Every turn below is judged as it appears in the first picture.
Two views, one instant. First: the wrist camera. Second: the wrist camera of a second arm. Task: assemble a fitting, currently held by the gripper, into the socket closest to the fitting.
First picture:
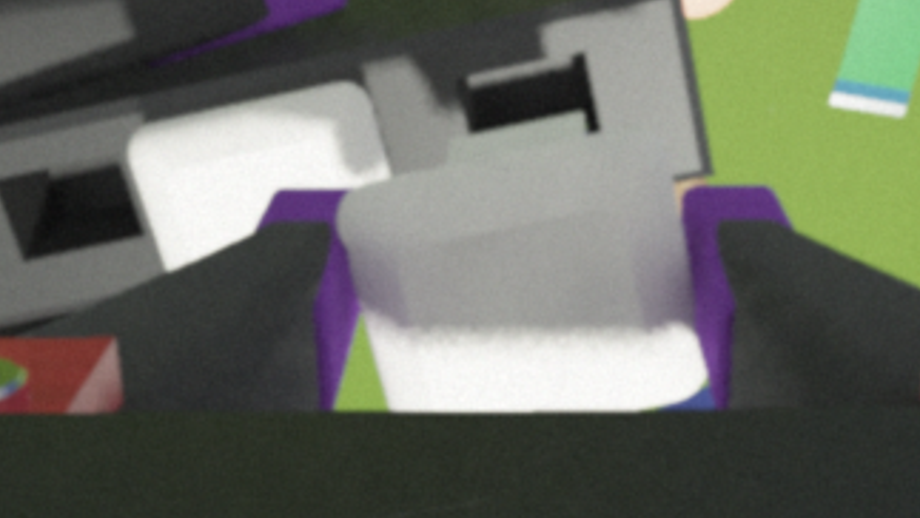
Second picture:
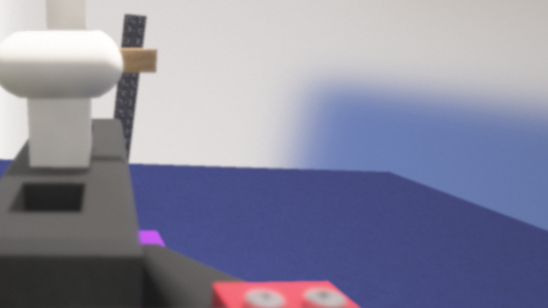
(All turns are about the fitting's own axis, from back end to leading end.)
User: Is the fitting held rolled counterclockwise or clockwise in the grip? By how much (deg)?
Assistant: 12° counterclockwise
